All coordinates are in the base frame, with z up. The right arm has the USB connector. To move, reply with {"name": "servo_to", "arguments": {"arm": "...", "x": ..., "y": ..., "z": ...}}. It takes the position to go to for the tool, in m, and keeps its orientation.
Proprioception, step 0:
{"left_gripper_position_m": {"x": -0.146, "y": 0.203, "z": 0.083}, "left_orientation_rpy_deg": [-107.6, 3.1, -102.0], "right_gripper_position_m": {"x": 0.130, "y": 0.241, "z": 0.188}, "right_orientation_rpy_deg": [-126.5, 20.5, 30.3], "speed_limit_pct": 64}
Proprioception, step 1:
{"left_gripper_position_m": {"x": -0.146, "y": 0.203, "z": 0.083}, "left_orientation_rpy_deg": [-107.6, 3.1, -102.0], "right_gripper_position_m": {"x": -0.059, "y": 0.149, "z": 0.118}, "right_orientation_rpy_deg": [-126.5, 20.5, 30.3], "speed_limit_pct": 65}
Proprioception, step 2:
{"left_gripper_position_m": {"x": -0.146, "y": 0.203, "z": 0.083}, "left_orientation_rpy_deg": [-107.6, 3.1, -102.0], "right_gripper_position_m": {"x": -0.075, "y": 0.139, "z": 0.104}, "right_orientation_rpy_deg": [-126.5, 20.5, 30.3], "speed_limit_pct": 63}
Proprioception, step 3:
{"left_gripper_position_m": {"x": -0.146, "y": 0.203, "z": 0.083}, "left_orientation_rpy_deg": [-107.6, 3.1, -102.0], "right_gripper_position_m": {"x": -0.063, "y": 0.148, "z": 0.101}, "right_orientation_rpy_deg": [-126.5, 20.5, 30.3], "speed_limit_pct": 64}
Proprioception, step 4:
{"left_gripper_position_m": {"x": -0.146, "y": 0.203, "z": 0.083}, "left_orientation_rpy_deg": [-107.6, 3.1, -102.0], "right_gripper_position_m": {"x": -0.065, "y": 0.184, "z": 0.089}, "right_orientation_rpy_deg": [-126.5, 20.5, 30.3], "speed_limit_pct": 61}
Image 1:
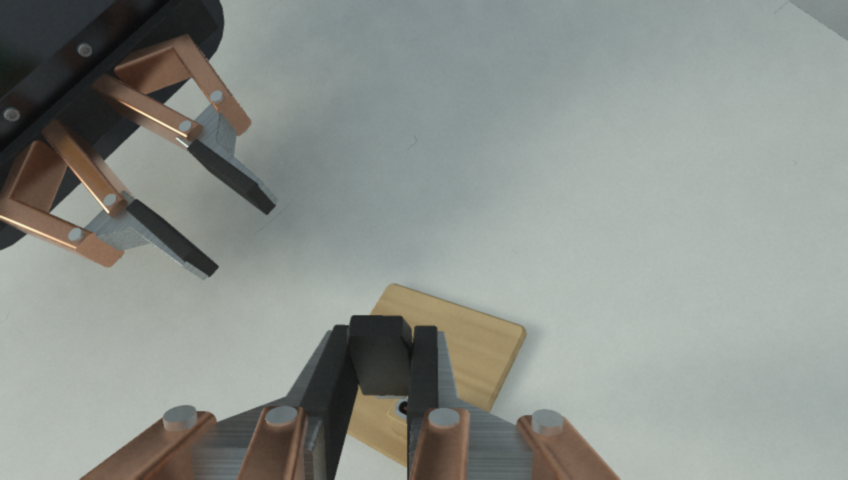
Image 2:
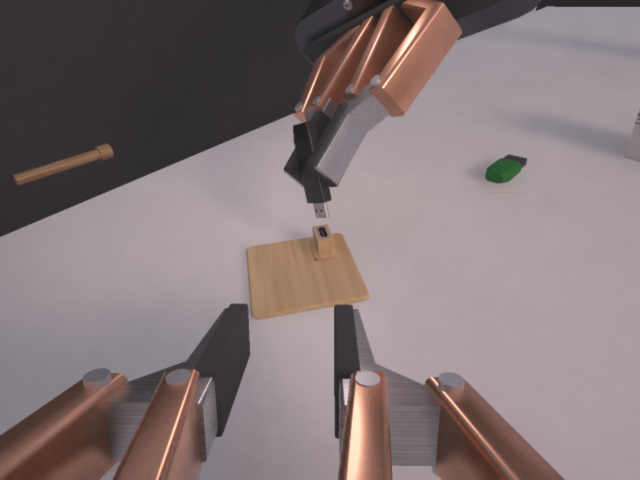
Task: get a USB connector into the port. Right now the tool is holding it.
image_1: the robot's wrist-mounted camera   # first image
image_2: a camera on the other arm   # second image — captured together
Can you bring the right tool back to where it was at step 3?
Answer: {"name": "servo_to", "arguments": {"arm": "right", "x": -0.063, "y": 0.148, "z": 0.101}}
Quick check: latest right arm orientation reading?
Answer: [-126.5, 20.5, 30.3]
